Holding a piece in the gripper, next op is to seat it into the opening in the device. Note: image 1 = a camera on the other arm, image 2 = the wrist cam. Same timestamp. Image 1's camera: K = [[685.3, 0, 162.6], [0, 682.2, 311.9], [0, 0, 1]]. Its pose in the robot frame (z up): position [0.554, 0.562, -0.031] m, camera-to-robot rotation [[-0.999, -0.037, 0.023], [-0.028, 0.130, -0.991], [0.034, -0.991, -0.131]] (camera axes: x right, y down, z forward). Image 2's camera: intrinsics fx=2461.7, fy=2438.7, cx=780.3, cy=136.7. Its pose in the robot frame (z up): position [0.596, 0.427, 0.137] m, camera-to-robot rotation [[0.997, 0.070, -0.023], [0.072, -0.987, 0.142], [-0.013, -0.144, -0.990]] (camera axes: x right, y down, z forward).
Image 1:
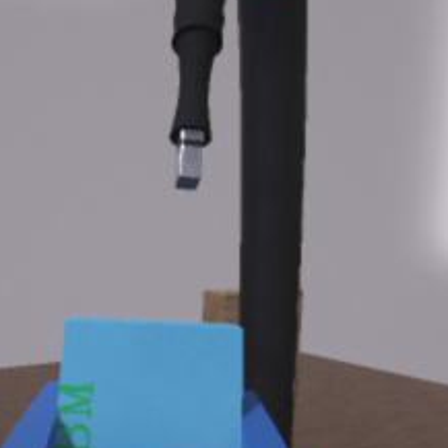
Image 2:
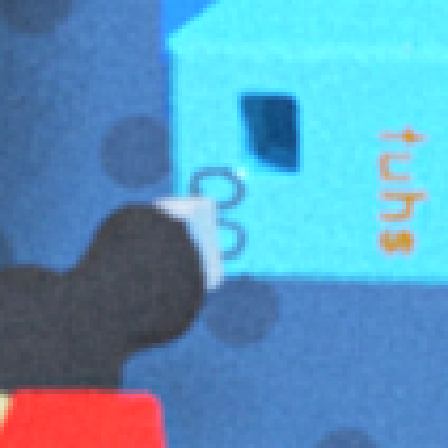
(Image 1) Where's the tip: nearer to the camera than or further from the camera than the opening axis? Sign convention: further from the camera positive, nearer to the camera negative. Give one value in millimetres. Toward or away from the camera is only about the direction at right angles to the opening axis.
0.2
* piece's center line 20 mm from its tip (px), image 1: (194, 81)
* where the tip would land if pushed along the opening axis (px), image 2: (284, 140)
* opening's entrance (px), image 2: (267, 135)
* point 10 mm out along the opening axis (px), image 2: (234, 169)
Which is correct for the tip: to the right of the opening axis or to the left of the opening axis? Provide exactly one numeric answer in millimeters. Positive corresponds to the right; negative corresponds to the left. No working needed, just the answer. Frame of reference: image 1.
-1.3
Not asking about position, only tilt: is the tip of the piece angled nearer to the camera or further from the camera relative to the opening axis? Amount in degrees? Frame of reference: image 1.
2 degrees further
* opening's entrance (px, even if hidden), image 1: (190, 331)
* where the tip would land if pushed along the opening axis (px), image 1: (182, 331)
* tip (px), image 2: (189, 240)
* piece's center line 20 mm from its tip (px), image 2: (84, 325)
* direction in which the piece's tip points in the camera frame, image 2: [0.07, -0.21, 0.98]
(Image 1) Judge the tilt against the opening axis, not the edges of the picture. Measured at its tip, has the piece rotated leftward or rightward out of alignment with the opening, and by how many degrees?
Leftward, 2°
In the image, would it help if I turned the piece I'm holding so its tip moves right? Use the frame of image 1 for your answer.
Yes
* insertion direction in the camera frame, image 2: [0.04, -0.25, 0.97]
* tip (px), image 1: (187, 183)
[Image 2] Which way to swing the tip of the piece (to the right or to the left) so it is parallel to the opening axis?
left
